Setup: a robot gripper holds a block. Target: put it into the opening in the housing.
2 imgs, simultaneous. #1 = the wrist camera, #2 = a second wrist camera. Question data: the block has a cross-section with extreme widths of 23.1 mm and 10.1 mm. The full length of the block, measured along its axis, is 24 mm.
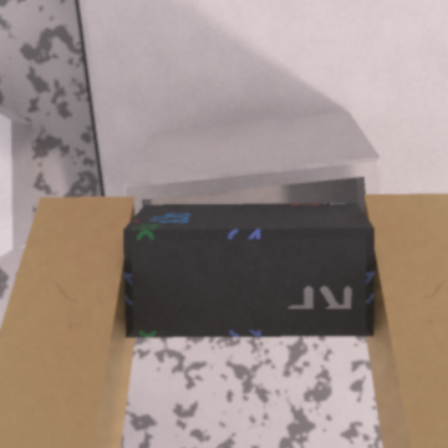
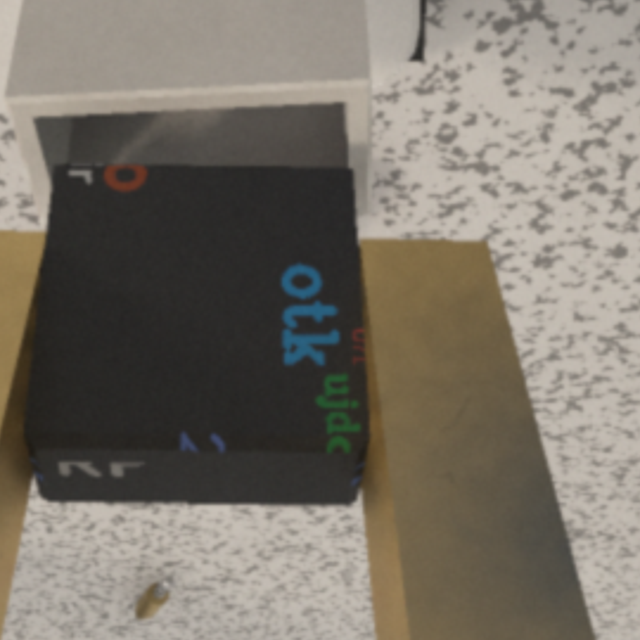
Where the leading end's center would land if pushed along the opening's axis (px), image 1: (251, 241)

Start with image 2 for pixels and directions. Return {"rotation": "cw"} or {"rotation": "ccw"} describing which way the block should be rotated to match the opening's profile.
{"rotation": "ccw"}

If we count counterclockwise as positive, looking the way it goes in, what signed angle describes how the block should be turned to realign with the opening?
5°
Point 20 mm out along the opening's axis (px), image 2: (186, 363)
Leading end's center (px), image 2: (203, 198)
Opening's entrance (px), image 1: (258, 240)
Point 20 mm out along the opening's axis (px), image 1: (259, 282)
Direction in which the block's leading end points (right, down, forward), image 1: [0.02, -0.18, 0.98]
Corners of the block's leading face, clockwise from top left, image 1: (153, 211), (349, 209), (348, 286), (154, 287)
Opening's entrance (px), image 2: (195, 161)

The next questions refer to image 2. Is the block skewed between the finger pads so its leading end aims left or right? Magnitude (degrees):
Left, 1°
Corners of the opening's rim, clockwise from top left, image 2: (32, 117), (347, 101), (349, 203), (59, 215)

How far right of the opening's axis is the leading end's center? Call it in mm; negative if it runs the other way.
+1

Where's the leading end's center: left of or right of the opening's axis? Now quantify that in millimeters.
Right, 1 mm
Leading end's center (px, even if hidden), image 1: (251, 248)

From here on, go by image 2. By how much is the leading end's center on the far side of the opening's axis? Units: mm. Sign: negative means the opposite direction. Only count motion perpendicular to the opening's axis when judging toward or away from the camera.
0
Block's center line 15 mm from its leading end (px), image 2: (200, 361)

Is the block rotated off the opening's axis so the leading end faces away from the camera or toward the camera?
Toward

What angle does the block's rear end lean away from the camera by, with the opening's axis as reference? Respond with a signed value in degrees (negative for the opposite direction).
+4
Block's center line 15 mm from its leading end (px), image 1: (249, 269)
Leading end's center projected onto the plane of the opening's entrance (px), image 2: (205, 161)
